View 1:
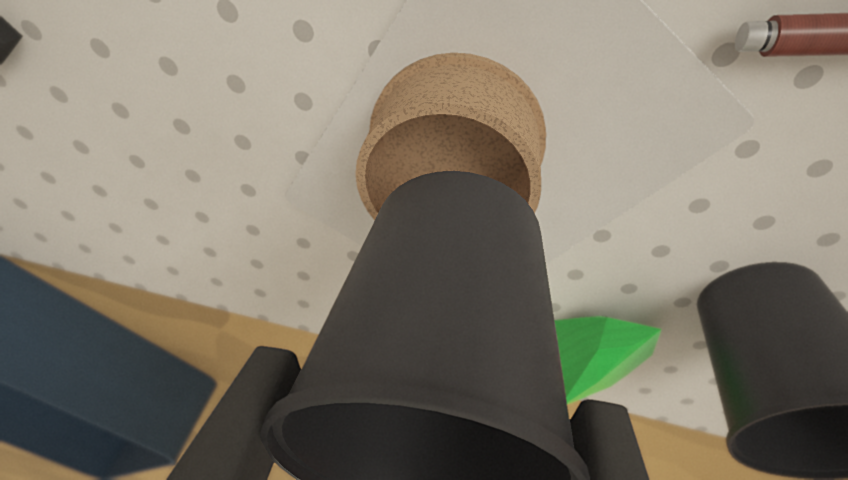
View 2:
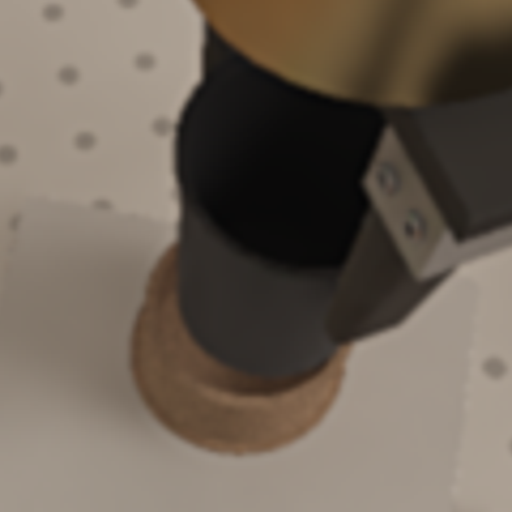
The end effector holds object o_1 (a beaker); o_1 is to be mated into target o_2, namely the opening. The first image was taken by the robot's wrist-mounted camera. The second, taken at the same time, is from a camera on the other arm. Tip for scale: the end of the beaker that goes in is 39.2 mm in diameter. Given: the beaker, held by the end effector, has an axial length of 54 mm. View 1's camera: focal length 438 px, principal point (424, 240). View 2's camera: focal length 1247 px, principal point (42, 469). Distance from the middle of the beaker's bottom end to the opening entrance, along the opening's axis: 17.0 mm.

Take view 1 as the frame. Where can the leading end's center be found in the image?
(456, 239)
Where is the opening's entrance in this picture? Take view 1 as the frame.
(445, 190)
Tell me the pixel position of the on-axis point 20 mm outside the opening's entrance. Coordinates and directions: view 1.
(434, 241)
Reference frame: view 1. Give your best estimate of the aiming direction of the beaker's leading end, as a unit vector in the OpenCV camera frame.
[0.16, -0.68, 0.71]
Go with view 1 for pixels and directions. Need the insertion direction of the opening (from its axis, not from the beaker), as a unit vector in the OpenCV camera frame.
[0.16, -0.68, 0.71]
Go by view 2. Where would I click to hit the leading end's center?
(266, 294)
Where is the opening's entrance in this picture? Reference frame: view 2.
(250, 309)
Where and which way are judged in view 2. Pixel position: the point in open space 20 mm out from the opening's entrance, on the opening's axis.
(263, 267)
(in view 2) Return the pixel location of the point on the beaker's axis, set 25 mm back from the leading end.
(285, 235)
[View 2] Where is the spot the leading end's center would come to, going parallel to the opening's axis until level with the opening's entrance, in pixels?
(255, 328)
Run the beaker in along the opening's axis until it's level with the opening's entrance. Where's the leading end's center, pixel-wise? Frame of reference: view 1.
(463, 196)
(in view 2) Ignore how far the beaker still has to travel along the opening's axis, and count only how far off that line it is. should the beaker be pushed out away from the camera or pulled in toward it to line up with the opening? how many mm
pushed out away from the camera, 4.5 mm
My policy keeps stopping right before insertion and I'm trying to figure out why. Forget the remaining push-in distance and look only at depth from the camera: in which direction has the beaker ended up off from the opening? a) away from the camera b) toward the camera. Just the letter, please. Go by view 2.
b
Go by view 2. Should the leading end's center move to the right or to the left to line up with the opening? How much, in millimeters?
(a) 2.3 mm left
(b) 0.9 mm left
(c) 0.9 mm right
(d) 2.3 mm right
a
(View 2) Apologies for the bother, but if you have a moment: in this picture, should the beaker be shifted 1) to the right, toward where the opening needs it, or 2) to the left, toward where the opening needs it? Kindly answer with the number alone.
2
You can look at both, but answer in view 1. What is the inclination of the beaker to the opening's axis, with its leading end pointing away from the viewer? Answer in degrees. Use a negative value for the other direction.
0.0
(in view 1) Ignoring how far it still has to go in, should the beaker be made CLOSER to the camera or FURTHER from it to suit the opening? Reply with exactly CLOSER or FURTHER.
CLOSER
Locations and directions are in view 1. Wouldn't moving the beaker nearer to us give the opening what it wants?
Yes
